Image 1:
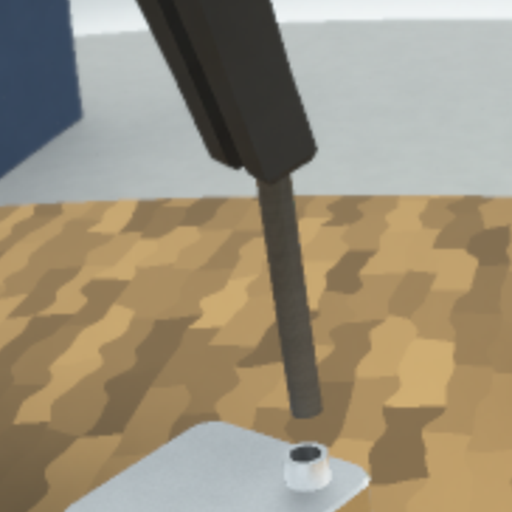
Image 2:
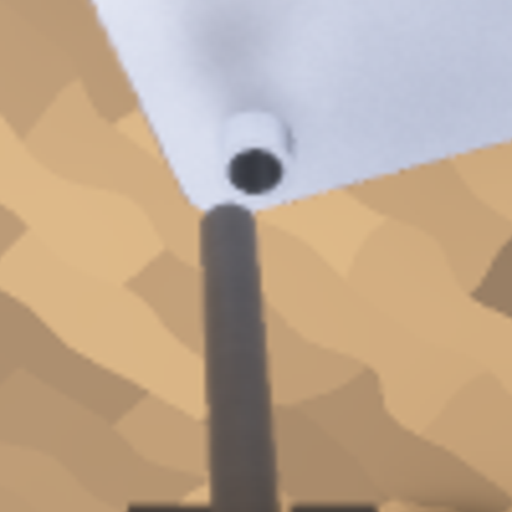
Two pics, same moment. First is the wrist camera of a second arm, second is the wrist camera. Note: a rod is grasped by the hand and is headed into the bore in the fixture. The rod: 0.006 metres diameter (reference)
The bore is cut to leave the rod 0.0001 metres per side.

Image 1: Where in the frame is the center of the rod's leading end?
(307, 410)

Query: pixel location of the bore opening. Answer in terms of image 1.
(305, 453)

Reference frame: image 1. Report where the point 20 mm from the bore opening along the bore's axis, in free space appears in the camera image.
(296, 359)

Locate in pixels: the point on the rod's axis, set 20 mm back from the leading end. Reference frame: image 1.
(292, 311)

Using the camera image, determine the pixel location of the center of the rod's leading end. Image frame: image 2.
(228, 226)

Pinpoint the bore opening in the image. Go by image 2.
(255, 171)

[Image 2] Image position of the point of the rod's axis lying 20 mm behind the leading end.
(235, 345)

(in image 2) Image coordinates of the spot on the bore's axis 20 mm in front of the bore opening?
(259, 285)

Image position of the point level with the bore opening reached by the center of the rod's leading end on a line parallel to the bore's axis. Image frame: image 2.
(227, 168)

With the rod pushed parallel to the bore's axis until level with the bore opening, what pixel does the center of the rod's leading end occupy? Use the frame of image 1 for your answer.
(311, 461)

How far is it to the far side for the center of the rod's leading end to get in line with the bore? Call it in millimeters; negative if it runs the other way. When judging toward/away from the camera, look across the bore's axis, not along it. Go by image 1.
3.0

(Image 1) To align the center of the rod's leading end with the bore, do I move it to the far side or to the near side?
far side

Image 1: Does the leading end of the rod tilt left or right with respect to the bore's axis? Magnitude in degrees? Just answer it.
3.2° right

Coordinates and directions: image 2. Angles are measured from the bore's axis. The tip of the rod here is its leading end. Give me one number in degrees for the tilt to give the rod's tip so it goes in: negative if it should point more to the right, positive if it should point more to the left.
-1.7°

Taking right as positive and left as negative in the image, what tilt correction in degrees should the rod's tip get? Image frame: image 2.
1.7°

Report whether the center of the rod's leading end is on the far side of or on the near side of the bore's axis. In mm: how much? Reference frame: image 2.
0.6 mm to the near side
